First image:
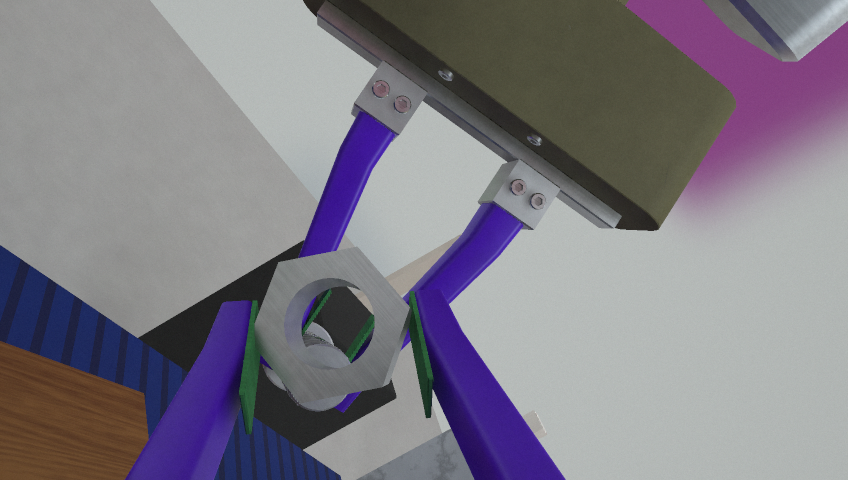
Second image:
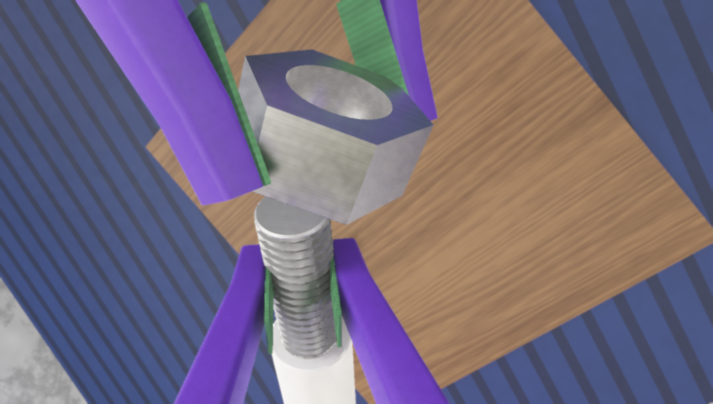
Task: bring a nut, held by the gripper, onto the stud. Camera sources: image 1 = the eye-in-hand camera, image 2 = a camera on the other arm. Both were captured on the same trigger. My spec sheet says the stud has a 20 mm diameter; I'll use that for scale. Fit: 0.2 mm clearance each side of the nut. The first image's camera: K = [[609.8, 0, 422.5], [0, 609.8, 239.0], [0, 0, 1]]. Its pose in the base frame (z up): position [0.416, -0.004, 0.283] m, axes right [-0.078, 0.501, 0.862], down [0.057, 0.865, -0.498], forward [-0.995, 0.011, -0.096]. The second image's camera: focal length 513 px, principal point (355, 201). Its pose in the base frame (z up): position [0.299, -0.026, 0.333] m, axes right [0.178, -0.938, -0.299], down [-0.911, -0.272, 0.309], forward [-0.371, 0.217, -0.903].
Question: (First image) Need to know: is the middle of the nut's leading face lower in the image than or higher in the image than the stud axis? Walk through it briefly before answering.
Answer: Leading end at (341, 326), stud at (320, 377)
Gap along the axis ≈ 24.5 mm
Pushed straight on, it lands at (326, 321)
Its miss has a component of 56.4 px toward the top of the picture
Scale that way ≈ 3.5 px/mm
Offset = 56.4 / 3.5 = 16.1 mm
Answer: higher

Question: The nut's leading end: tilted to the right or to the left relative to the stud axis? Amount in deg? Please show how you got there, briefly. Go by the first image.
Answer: Leading end at (341, 326)
10 mm back along its center line: (334, 324)
If it were straight, that would be at (349, 329)
The difference has a component of 13.9 px to the left
At about 4.21 px/mm, that's 13.9 / 4.21 = 3.3 mm
Its tail end leans asin(3.3 / 10) = 19° that way, so its leading end points to the right
Answer: 19° right

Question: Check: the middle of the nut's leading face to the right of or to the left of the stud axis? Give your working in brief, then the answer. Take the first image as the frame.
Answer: Leading end at (341, 326), stud at (320, 377)
Gap along the axis ≈ 24.5 mm
Pushed straight on, it lands at (326, 321)
Its miss has a component of 6.1 px to the right
Scale that way ≈ 3.47 px/mm
Offset = 6.1 / 3.47 = 1.8 mm
Answer: right

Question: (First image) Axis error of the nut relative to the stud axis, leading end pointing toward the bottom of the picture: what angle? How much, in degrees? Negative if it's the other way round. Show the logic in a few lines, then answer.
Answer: Leading end at (341, 326)
10 mm back along its center line: (334, 324)
If it were straight, that would be at (349, 329)
The difference has a component of 4.9 px toward the top of the picture
At about 4.27 px/mm, that's 4.9 / 4.27 = 1.1 mm
Its tail end leans asin(1.1 / 10) = 6° that way, so its leading end points toward the bottom of the picture
Answer: 6
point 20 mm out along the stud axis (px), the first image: (331, 389)
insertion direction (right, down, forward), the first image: [-0.30, 0.07, 0.95]
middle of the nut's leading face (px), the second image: (316, 166)
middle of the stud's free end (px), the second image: (291, 209)
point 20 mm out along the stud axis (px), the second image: (282, 145)
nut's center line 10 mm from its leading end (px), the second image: (329, 123)
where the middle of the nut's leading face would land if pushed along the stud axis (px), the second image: (324, 248)

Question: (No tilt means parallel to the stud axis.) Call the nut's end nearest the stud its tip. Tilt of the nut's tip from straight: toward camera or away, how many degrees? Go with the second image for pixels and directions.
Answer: Toward, 4°

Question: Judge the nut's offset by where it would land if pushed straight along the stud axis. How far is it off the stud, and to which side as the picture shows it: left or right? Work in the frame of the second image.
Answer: 6.7 mm to the right

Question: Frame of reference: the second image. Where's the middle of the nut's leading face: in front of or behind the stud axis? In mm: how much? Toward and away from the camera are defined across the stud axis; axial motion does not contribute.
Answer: 14.8 mm in front

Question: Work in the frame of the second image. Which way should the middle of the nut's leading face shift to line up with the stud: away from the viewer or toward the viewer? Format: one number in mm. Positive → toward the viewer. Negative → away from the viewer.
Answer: -14.8
